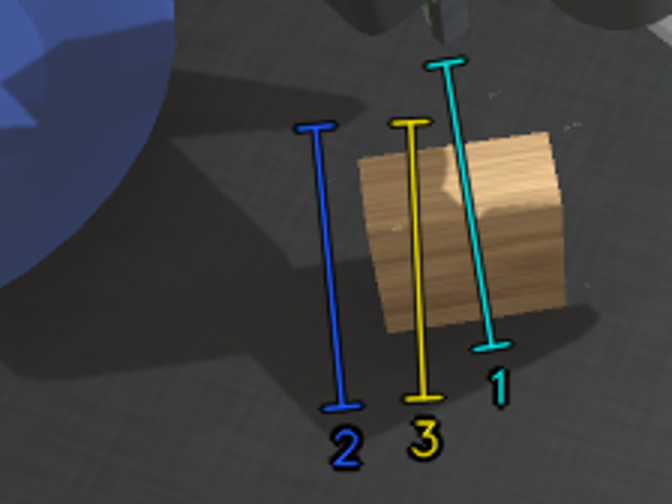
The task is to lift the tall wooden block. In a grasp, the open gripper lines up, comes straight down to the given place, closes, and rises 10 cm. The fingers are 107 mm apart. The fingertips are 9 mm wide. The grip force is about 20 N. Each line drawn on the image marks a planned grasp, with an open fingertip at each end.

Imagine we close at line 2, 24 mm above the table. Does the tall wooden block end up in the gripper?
No.
